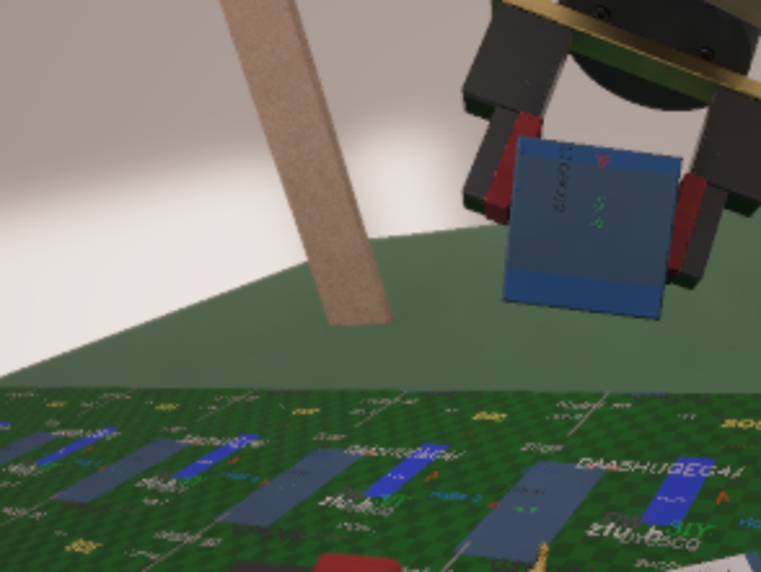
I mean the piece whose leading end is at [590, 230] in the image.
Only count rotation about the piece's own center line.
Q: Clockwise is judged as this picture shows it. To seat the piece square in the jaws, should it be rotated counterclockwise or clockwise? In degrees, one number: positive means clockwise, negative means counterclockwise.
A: 13
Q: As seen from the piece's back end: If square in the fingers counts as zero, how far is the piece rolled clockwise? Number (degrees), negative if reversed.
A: 13
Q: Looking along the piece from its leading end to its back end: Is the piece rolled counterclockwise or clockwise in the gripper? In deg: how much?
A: counterclockwise, 13°
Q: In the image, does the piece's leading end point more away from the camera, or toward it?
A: toward
